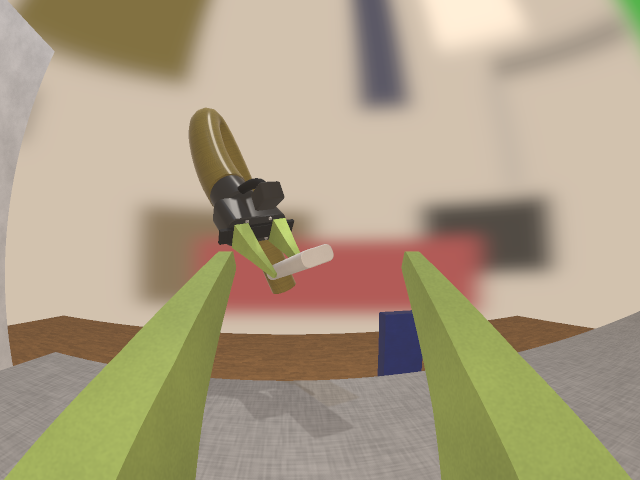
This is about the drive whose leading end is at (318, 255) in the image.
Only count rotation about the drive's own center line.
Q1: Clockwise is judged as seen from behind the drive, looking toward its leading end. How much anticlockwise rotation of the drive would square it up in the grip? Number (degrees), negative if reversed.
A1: +4.4
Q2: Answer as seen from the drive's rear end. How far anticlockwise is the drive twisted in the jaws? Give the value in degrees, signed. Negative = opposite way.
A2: -4.4
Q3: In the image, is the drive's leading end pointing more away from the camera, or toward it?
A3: Toward
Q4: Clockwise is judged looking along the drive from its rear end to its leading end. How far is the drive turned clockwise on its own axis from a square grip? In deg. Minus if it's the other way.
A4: +4.4
